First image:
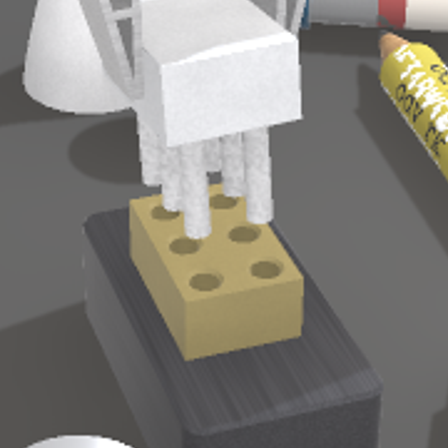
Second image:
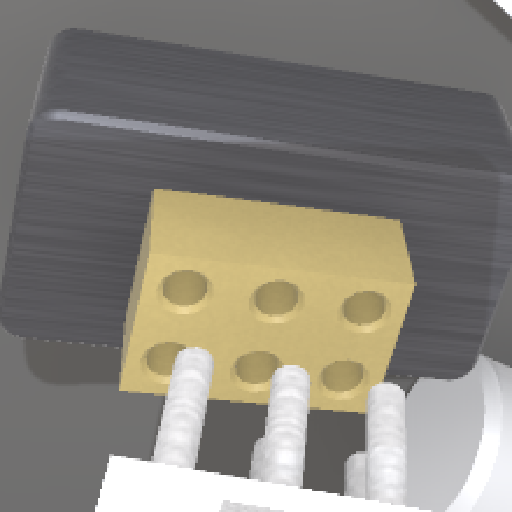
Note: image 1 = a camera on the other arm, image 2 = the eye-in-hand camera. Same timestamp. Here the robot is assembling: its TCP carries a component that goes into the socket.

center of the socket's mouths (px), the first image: (213, 237)
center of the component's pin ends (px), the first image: (205, 198)
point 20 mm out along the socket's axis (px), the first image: (214, 149)
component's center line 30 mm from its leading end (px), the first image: (194, 49)
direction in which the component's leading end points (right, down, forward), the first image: [0.08, 0.92, 0.39]
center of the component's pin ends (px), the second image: (281, 414)
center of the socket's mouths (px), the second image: (266, 337)
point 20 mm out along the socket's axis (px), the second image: (274, 460)
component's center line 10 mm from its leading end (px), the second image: (274, 481)
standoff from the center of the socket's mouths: 10.8 mm
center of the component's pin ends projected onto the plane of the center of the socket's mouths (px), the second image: (276, 352)
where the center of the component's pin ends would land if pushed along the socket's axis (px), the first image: (205, 245)

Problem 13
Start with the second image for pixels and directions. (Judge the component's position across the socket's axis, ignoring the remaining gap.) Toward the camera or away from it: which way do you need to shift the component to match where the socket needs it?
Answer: Toward

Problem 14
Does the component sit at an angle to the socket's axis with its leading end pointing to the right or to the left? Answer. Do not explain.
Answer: right

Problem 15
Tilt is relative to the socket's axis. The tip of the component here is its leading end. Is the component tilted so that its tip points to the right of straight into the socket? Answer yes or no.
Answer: yes

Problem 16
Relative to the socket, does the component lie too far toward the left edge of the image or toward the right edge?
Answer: It lies too far toward the right edge.

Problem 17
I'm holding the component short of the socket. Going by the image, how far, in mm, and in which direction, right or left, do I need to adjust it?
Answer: 1.2 mm, left

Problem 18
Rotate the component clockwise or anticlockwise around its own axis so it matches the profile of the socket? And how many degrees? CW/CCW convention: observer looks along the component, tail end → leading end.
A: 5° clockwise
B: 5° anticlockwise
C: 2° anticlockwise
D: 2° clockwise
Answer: D

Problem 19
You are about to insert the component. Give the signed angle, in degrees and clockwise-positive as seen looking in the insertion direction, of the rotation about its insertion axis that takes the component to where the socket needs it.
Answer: +2°

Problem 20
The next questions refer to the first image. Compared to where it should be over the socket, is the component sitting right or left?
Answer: left

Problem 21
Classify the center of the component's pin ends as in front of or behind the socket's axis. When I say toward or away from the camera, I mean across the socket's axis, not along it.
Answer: in front

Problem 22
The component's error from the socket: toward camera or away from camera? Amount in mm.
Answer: Toward camera, 2.5 mm.
